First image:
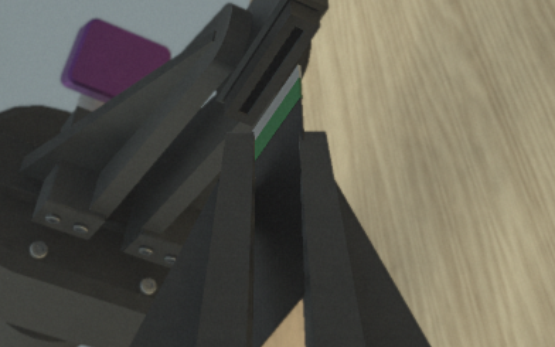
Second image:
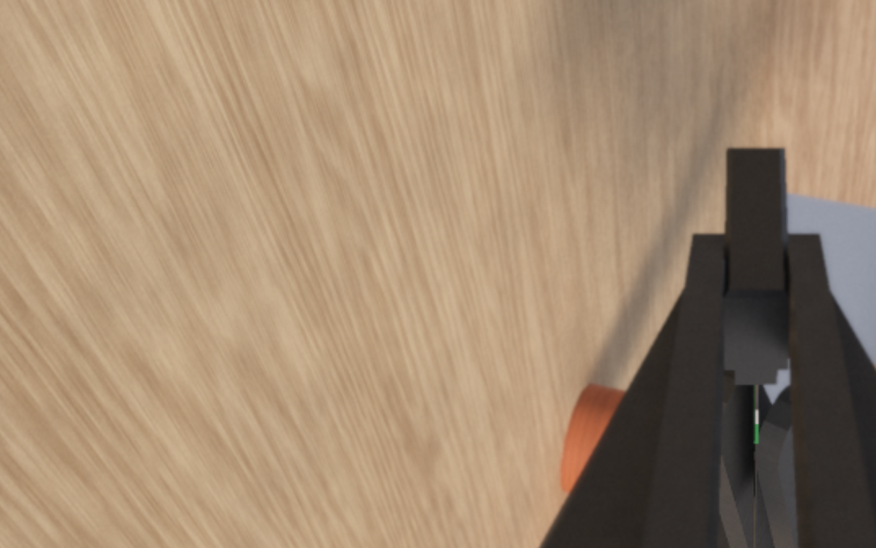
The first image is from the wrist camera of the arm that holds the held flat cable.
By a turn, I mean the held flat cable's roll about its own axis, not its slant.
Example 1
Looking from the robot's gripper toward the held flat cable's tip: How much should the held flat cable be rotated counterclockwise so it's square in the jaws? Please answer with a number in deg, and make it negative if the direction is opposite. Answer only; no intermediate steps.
29
